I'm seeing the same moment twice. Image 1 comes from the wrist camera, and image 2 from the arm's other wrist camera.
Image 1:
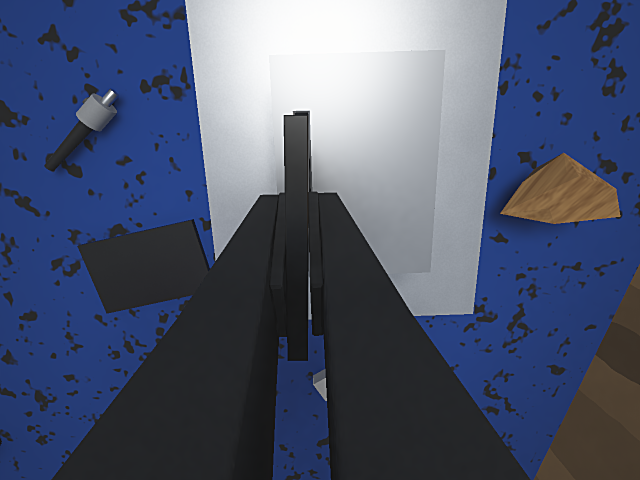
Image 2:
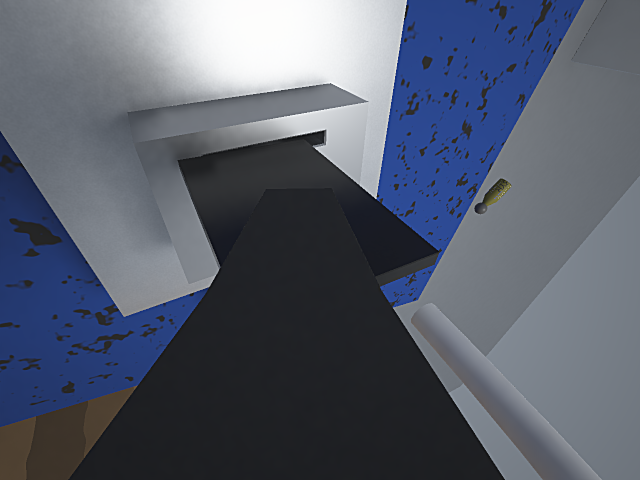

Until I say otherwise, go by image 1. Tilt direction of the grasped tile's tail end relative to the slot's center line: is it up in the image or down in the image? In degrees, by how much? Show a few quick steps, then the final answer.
Leading end at [304, 198]
50 mm back along its center line: [300, 228]
If it were straight, that would be at [300, 228]
The difference has a component of 0.0 px up in the image
At about 4.35 px/mm, that's 0.0 / 4.35 = 0.0 mm
Its tail end leans asin(0.0 / 50) = 0° that way
So: 0 degrees
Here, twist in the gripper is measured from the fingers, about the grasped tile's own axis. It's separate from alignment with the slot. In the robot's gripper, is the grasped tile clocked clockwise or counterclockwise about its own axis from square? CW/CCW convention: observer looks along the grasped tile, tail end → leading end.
clockwise
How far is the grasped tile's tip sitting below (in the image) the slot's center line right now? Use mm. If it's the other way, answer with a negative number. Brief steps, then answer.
Leading end at [304, 198], slot at [303, 176]
Gap along the axis ≈ 0.1 mm
Pushed straight in, it lands at [304, 198]
Its miss has a component of 22.8 px down in the image
Scale that way ≈ 2.68 px/mm
Offset = 22.8 / 2.68 = 8.5 mm
So: 8.5
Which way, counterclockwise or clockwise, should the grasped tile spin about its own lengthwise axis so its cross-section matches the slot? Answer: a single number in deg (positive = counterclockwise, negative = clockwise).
2
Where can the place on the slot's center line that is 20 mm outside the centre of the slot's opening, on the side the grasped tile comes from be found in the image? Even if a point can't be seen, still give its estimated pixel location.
[302, 179]
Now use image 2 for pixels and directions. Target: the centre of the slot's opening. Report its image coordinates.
[269, 149]
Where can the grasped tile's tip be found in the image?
[245, 153]
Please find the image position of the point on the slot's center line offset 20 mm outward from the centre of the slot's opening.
[293, 174]
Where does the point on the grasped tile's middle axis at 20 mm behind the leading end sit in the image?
[267, 180]
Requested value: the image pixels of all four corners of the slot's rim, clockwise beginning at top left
[203, 156], [325, 131], [324, 143], [206, 169]
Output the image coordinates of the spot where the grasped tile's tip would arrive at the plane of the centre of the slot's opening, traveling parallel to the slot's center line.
[245, 153]
